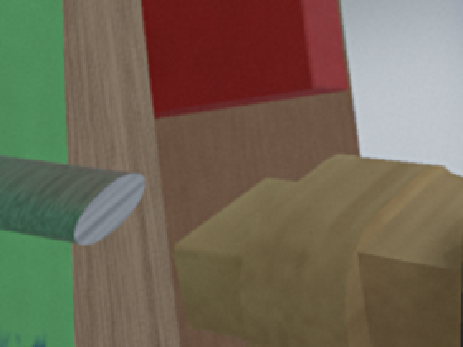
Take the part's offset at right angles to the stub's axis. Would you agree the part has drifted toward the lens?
Yes
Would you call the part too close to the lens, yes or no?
Yes
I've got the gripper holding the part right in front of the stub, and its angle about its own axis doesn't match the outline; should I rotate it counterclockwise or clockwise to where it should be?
Rotate it 9.8° counterclockwise.
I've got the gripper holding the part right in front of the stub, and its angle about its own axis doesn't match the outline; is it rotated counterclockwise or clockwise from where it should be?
It's rotated 9.8° clockwise from where it should be.
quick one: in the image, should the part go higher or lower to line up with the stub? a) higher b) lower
a
